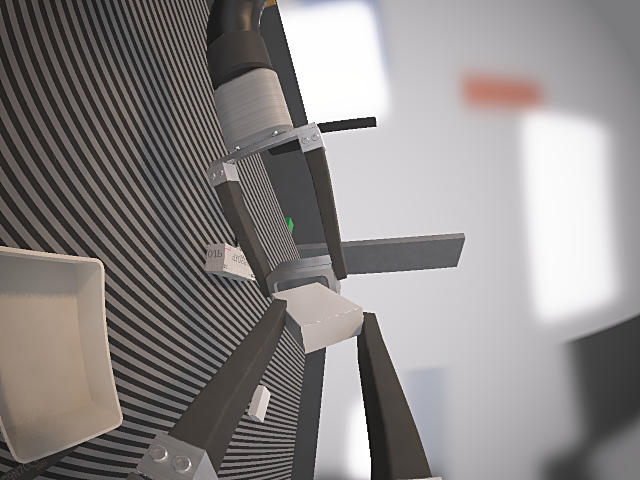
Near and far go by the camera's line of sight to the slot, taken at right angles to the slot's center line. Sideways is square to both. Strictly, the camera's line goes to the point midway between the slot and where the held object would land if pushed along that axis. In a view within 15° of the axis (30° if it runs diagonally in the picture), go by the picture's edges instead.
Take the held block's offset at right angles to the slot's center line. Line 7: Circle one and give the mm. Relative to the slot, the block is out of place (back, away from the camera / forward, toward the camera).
Forward, toward the camera, 2 mm
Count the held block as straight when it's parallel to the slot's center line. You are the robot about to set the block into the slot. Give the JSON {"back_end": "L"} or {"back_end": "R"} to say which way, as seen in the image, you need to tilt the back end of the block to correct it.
{"back_end": "L"}
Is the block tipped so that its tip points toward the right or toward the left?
Its tip points toward the left.
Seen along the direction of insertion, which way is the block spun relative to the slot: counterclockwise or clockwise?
It's spun clockwise.
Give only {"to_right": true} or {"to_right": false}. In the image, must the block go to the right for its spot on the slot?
{"to_right": true}
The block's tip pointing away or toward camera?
away
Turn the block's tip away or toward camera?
toward
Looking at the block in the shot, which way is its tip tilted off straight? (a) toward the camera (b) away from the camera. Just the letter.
b
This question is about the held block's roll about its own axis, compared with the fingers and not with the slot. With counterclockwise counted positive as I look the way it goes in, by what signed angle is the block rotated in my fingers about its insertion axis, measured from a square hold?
17°
